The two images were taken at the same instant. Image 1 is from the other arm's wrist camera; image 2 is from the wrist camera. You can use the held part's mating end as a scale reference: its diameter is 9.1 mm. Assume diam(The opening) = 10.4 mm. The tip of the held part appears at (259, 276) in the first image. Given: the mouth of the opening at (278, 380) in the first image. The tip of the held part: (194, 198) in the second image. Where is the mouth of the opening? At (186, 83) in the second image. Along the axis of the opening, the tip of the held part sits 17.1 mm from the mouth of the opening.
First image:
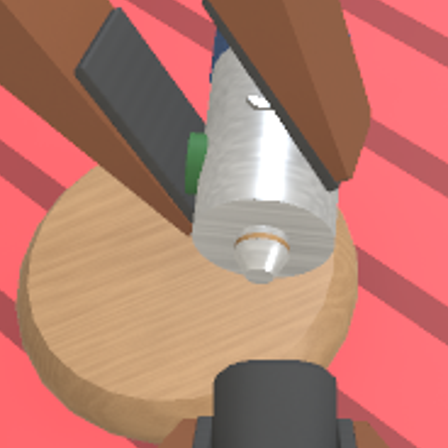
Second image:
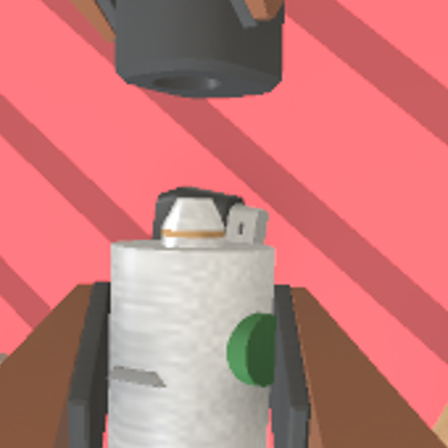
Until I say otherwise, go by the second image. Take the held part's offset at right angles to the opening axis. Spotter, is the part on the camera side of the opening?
Yes
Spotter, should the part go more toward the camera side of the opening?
No
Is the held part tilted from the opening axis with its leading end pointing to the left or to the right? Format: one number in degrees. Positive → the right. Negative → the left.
0.4
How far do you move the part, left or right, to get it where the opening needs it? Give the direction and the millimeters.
1.5 mm left
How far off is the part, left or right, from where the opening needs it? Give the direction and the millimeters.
1.5 mm right
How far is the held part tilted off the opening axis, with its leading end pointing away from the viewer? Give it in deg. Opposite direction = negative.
-6.0
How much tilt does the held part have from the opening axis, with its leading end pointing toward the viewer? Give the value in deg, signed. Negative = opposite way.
6.0
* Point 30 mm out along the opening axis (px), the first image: (281, 211)
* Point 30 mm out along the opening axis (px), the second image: (181, 288)
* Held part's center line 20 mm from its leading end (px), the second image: (190, 336)
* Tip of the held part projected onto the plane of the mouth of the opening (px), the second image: (197, 78)
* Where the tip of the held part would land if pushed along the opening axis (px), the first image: (256, 375)
